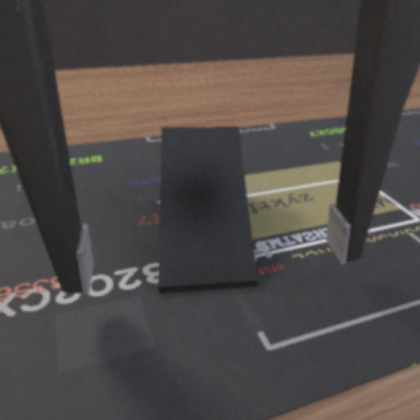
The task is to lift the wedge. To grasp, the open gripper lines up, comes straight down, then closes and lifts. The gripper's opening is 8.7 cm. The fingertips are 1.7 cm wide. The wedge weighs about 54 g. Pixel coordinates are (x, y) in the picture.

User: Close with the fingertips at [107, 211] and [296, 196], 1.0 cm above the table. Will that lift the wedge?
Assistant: Yes
